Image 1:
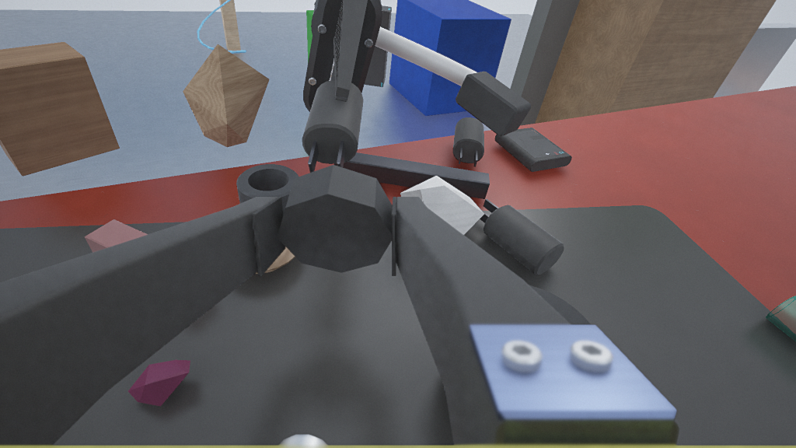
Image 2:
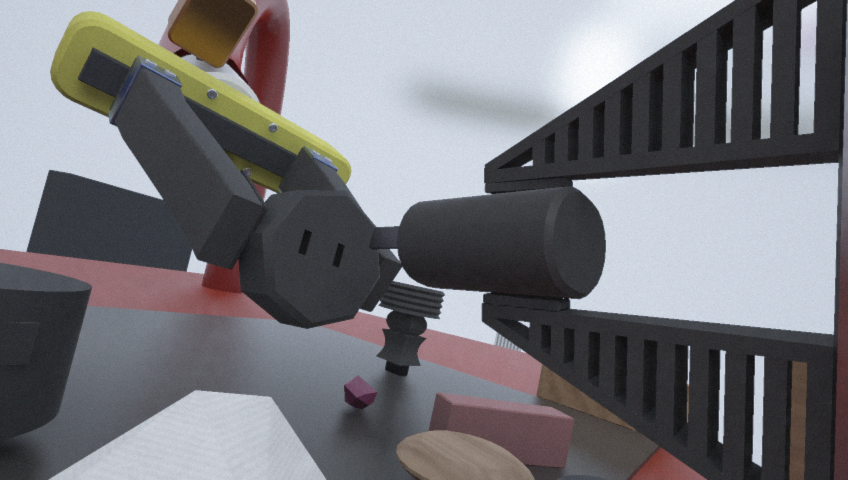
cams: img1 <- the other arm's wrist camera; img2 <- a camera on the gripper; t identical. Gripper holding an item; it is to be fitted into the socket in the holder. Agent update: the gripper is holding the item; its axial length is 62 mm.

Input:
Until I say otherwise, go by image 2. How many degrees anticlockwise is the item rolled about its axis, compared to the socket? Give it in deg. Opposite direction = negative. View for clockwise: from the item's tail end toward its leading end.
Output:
-1
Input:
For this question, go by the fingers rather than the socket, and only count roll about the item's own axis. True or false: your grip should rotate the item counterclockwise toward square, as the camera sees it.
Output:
True
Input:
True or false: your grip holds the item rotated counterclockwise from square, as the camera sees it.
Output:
False
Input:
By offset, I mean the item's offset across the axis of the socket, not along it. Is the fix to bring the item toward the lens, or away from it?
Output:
Toward the lens, 12.4 mm.
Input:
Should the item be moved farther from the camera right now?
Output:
No
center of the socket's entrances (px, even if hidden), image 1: (348, 202)
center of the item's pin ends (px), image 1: (324, 168)
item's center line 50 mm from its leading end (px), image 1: (337, 110)
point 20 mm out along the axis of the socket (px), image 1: (352, 172)
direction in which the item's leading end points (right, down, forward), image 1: [0.00, 0.72, -0.70]
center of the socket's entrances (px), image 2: (322, 249)
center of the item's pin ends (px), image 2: (388, 245)
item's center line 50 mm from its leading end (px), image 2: (531, 243)
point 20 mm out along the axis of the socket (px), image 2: (362, 248)
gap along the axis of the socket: 16.5 mm
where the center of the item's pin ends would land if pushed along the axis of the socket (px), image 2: (354, 245)
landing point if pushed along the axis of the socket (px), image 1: (319, 193)
